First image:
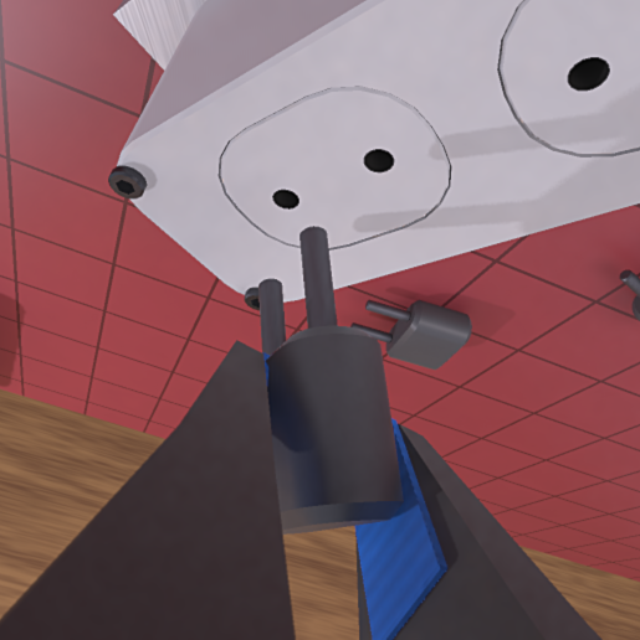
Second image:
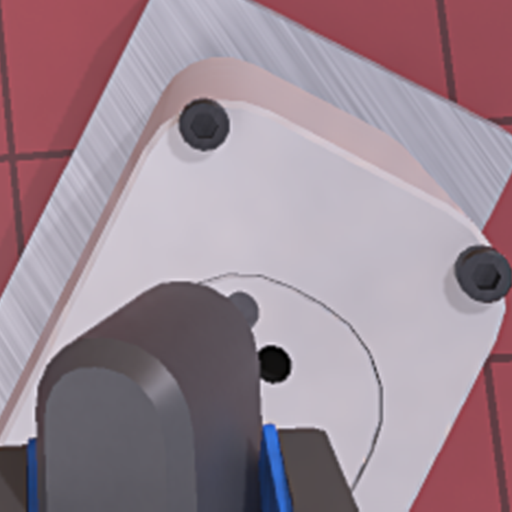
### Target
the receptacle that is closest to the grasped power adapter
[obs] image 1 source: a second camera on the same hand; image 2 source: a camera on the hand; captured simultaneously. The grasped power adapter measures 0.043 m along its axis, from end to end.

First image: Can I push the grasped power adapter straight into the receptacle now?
Not yet. Tilt the grasped power adapter's rear end 15.1 degrees left and 9.8 degrees to the near side, pivoting on its tip. Turn it 30.3 degrees clockwise, as seen from its rear end. Shift the grasped power adapter 3.9 mm right and 8.8 mm to the near side. Then push it straight in.

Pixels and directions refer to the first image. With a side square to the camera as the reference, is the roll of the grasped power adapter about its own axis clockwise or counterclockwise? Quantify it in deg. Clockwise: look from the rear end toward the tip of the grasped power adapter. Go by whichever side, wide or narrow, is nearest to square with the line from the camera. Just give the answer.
clockwise, 24.7 degrees
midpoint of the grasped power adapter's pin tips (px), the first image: (289, 259)
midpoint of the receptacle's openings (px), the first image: (329, 181)
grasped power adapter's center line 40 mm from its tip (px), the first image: (309, 508)
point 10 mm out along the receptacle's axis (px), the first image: (321, 224)
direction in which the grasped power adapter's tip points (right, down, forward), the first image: [-0.07, -0.90, 0.43]
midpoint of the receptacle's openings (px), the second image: (240, 428)
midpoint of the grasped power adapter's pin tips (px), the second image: (247, 392)
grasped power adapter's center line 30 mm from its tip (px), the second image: (161, 500)
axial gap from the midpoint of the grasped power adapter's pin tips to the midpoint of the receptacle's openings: 11.3 mm
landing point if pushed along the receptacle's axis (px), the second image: (244, 353)
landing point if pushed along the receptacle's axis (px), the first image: (300, 211)
